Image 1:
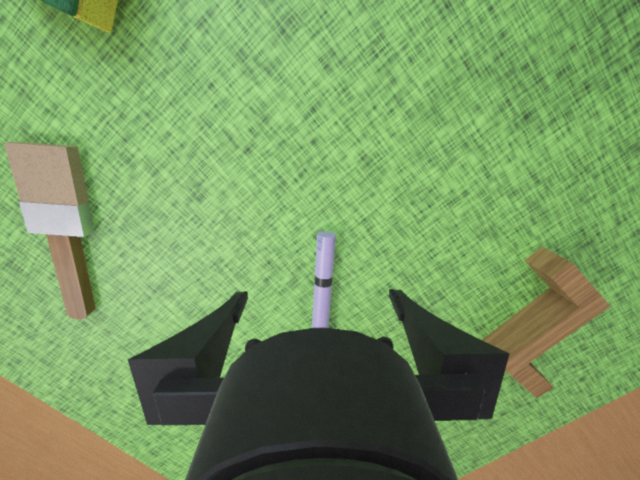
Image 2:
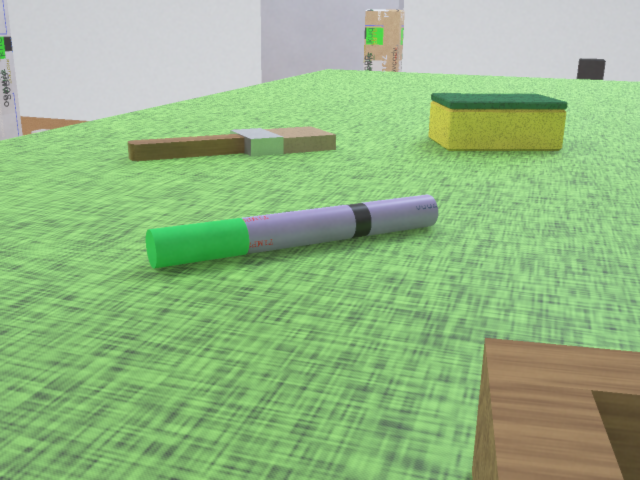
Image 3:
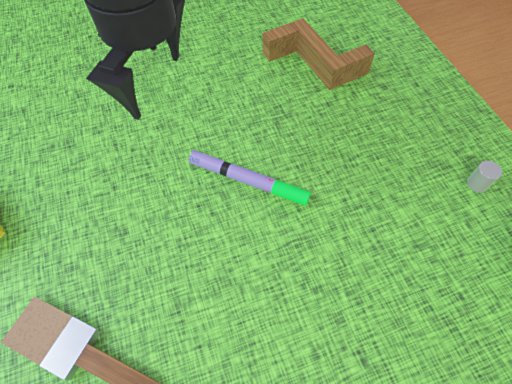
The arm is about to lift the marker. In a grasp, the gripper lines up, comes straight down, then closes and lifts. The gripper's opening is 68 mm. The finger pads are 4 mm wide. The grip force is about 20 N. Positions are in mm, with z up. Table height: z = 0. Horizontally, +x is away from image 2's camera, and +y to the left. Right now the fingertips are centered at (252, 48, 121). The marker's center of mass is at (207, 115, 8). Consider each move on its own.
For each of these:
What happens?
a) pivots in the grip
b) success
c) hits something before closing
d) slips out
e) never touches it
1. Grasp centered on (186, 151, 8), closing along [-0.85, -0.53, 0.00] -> b
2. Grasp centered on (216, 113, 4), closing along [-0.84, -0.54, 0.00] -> b
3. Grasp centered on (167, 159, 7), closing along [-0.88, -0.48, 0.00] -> b
